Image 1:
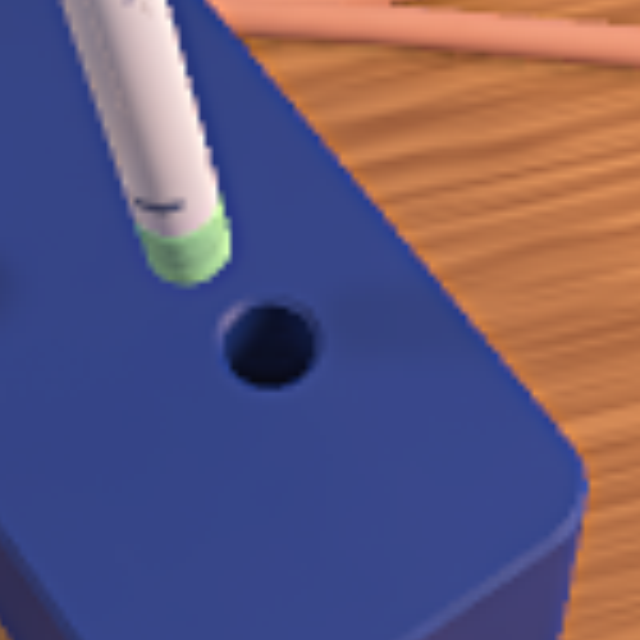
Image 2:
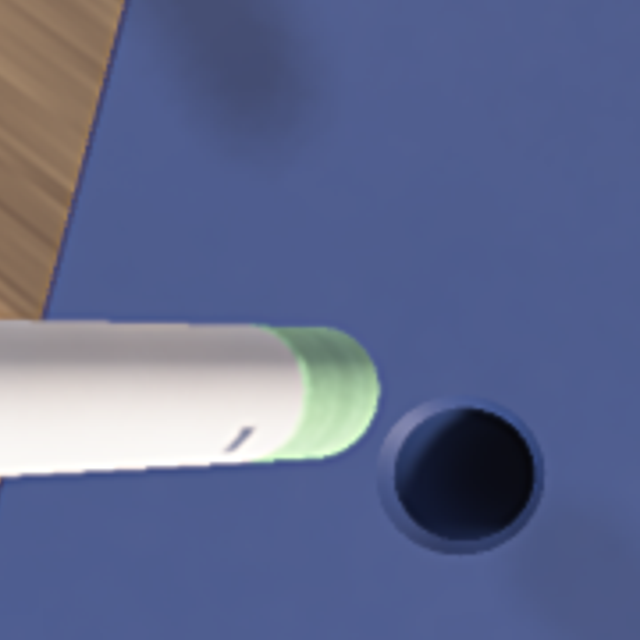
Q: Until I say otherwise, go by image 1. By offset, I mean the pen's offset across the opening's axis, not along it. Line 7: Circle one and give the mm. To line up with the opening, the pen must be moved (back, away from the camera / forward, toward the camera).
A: Forward, toward the camera, 2.8 mm
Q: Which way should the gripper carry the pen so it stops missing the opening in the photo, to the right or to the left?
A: It should carry it to the right.
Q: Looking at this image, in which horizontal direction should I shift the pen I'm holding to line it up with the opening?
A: To the right.
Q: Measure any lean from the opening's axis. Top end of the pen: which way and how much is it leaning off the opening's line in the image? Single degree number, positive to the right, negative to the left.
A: -5°
